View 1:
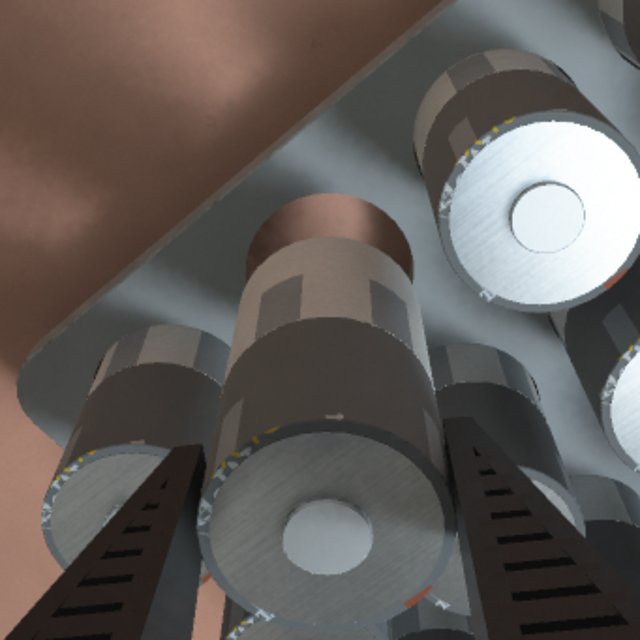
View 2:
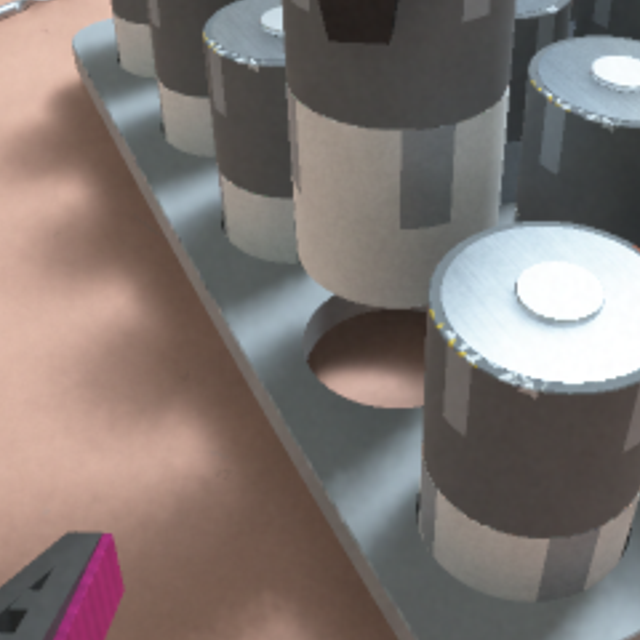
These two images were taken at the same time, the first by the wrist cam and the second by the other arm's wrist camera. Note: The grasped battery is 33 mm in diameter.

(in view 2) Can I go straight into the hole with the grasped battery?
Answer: Yes. It's lined up and straight, so slide it straight in.
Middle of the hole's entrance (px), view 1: (330, 273)
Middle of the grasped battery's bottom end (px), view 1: (329, 320)
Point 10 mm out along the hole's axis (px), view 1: (330, 293)
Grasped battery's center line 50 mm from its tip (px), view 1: (327, 481)
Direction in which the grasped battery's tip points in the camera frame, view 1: [-0.03, -0.38, 0.92]
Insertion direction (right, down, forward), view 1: [-0.03, -0.38, 0.92]
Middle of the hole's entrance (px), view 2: (396, 339)
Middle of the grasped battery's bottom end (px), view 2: (396, 243)
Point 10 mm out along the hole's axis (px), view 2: (397, 297)
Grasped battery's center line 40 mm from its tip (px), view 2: (398, 26)
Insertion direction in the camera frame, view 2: [-0.02, 0.71, 0.70]
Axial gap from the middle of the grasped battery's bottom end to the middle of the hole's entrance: 0.022 m
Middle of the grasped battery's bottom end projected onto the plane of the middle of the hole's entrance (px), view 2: (395, 339)
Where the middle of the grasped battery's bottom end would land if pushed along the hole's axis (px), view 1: (329, 272)
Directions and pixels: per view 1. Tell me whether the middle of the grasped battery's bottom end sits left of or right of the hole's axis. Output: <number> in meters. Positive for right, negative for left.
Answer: 0.000
